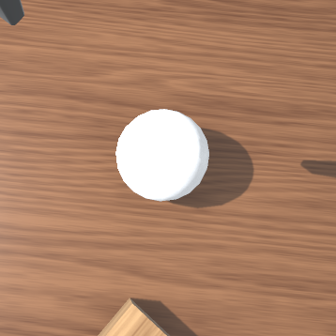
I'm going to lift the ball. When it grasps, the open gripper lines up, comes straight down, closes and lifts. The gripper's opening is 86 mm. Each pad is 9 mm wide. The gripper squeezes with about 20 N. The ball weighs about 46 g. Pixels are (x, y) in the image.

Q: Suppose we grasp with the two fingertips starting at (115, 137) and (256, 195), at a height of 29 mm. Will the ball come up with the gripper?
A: Yes.
